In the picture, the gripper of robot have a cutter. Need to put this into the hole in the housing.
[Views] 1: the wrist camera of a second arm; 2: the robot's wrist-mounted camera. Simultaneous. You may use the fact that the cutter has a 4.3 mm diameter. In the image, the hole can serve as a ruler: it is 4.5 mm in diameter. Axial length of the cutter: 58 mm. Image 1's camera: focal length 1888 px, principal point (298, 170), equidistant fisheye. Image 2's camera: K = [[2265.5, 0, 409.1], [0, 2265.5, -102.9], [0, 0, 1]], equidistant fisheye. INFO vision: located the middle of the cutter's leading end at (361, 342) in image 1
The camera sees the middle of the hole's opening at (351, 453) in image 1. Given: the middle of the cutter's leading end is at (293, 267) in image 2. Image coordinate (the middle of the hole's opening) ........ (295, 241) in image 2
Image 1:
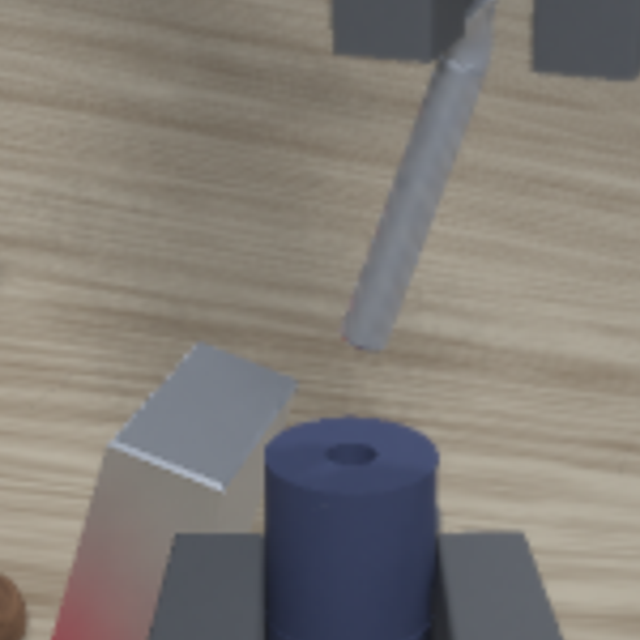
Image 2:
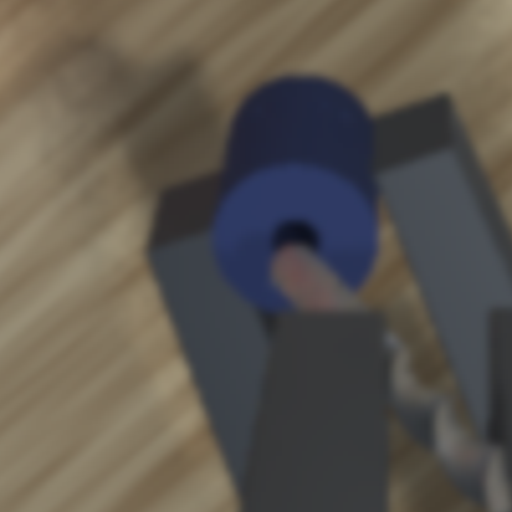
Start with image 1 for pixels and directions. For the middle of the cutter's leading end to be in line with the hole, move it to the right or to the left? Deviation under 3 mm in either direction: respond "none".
none

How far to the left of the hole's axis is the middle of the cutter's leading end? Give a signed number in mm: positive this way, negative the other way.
-0.7

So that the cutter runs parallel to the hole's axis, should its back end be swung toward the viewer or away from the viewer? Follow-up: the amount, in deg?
toward, 2.6°

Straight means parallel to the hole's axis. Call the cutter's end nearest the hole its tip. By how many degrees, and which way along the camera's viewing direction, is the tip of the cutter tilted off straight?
2.6° toward the camera

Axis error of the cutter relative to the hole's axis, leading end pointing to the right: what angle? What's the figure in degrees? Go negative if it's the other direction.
-18.3

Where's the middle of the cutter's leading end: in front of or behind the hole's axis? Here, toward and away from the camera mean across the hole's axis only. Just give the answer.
behind

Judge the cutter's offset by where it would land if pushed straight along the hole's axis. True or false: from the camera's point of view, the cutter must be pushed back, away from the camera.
False
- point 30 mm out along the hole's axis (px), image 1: (354, 122)
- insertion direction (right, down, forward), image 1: [0.00, 0.95, 0.30]
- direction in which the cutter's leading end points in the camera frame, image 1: [-0.31, 0.91, 0.26]
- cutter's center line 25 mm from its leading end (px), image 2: (376, 357)
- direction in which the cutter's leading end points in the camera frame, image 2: [-0.30, -0.13, 0.94]
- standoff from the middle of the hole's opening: 9.8 mm
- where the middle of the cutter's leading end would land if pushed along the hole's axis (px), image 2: (296, 221)
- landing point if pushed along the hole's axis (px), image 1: (360, 444)
